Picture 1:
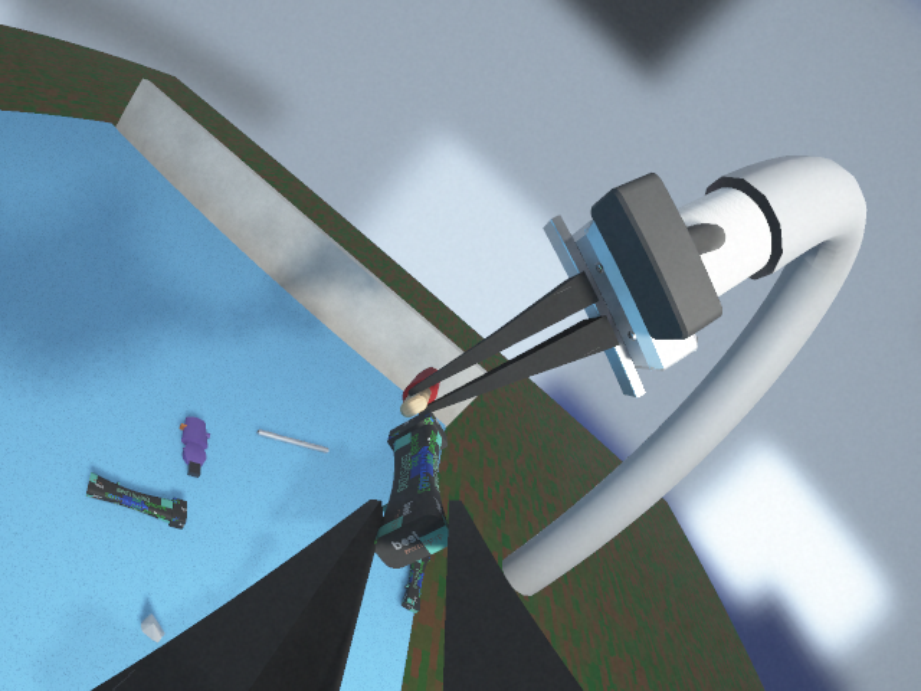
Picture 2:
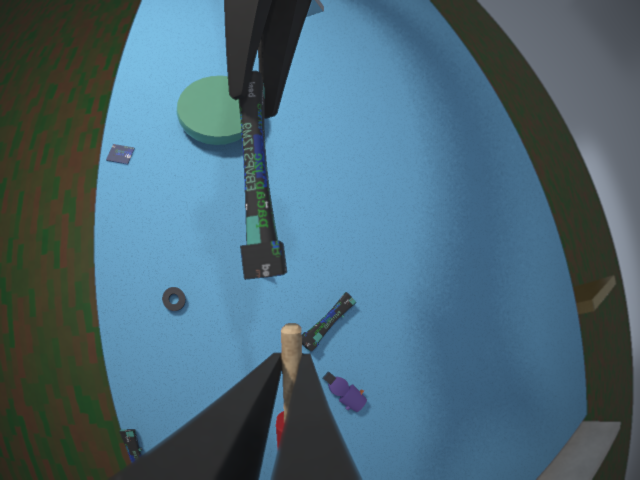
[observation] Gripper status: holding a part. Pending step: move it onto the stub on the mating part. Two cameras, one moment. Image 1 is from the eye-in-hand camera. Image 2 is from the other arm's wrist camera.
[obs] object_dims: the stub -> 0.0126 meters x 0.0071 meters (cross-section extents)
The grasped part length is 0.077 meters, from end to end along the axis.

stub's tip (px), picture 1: (413, 406)
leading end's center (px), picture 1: (418, 433)
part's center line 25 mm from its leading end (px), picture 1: (416, 457)
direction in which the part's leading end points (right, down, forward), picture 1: [-0.07, -0.13, 0.99]
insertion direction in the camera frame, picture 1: [-0.02, -0.02, 1.00]
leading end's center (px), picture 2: (267, 276)
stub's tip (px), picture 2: (291, 326)
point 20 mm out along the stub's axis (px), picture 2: (290, 269)
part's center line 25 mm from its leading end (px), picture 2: (259, 205)
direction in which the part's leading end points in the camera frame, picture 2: [0.12, 0.99, -0.06]
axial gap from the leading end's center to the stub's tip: 17.6 mm
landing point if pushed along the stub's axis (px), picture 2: (268, 325)
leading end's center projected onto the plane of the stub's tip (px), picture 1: (421, 424)
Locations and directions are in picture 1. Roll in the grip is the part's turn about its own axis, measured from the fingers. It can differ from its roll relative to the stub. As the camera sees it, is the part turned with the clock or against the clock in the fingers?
against
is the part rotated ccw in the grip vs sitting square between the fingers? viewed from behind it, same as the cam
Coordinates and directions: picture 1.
yes
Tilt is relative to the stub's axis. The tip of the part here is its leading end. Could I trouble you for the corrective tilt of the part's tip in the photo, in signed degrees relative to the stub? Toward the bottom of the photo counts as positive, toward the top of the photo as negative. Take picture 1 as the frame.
+6°
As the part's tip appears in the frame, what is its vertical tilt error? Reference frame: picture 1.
Tip tilted up
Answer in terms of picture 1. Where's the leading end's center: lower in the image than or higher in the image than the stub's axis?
lower
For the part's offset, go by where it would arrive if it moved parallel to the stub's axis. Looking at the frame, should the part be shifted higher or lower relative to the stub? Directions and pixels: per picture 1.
Higher
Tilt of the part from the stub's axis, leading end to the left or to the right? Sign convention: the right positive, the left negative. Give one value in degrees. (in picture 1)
-3
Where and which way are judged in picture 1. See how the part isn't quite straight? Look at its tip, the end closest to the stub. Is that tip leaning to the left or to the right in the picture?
Left
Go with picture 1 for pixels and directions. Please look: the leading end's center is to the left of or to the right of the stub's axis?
right
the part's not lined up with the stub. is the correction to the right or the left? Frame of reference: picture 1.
to the left
